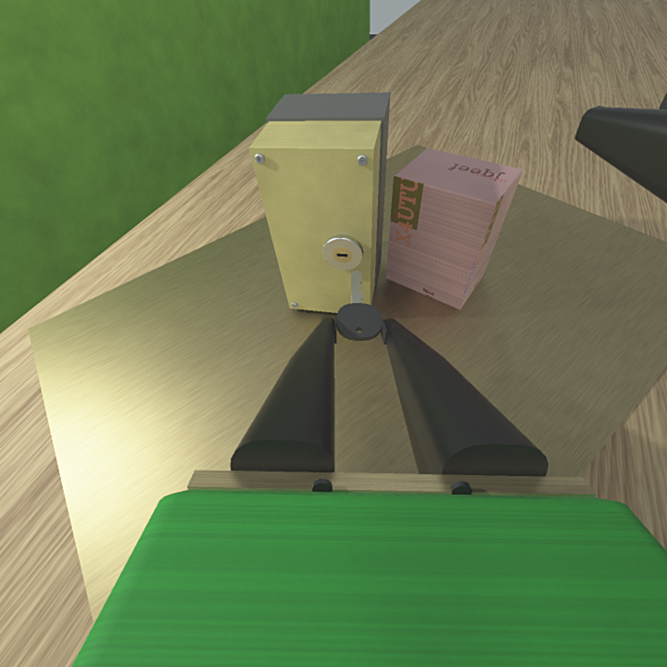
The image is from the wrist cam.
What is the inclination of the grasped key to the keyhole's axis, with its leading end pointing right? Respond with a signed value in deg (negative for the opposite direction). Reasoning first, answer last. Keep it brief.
Leading end at [356, 271]
50 mm back along its center line: [359, 333]
If it were straight, that would be at [343, 332]
The difference has a component of 16.0 px right
At about 1.82 px/mm, that's 16.0 / 1.82 = 8.8 mm
Its rear end leans asin(8.8 / 50) = 10° that way, so its leading end points left
Final answer: -10
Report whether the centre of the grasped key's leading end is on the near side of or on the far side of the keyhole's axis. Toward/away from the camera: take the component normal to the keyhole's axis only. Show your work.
Leading end at [356, 271], keyhole at [342, 255]
Gap along the axis ≈ 15.2 mm
Pushed straight in, it lands at [359, 256]
Its miss has a component of 3.0 px to the near side
Scale that way ≈ 1.16 px/mm
Offset = 3.0 / 1.16 = 2.6 mm
Final answer: Near side
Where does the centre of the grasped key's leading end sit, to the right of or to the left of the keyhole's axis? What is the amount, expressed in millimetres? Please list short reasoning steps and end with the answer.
Leading end at [356, 271], keyhole at [342, 255]
Gap along the axis ≈ 15.2 mm
Pushed straight in, it lands at [359, 256]
Its miss has a component of 17.1 px right
Scale that way ≈ 1.48 px/mm
Offset = 17.1 / 1.48 = 11.6 mm
Final answer: Right, 11.6 mm
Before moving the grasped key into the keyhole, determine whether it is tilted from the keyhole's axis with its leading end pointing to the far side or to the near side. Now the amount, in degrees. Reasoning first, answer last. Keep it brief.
Leading end at [356, 271]
50 mm back along its center line: [359, 333]
If it were straight, that would be at [343, 332]
The difference has a component of 2.0 px to the near side
At about 1.1 px/mm, that's 2.0 / 1.1 = 1.8 mm
Its rear end leans asin(1.8 / 50) = 2° that way, so its leading end points to the far side
Final answer: Far side, 2°
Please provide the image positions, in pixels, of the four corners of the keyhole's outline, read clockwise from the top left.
[336, 253], [347, 254], [348, 257], [337, 256]
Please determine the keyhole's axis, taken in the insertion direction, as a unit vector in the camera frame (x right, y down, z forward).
[0.19, -0.78, 0.60]
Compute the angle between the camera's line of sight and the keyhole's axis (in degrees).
41°
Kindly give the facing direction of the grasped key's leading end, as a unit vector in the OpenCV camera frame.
[0.01, -0.78, 0.62]
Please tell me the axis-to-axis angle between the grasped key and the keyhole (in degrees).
10°
